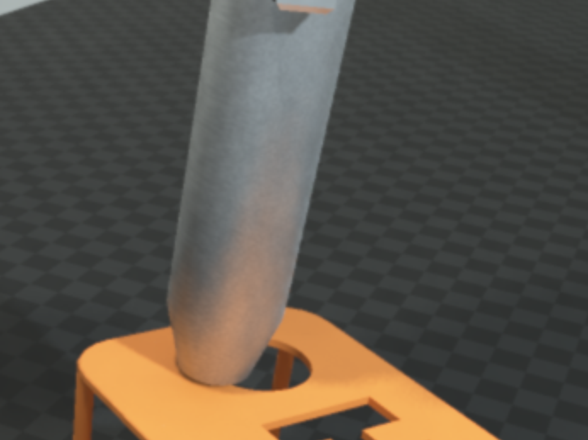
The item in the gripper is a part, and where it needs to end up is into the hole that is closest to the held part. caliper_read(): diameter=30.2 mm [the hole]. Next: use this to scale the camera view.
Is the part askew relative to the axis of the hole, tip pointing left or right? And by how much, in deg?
left, 2°
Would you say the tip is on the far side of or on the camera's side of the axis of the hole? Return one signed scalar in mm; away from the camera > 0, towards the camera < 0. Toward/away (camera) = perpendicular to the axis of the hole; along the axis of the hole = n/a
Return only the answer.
-8.3
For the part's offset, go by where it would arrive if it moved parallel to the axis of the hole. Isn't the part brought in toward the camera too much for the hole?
Yes
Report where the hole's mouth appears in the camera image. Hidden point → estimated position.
(256, 362)
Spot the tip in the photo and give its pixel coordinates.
(213, 365)
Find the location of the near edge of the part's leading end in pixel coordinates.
(210, 384)
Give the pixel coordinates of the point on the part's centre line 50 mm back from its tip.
(247, 186)
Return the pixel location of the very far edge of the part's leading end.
(217, 347)
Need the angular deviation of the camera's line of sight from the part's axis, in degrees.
59°
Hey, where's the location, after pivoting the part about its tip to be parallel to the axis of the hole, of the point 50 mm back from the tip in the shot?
(239, 182)
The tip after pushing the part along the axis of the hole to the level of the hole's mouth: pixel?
(213, 371)
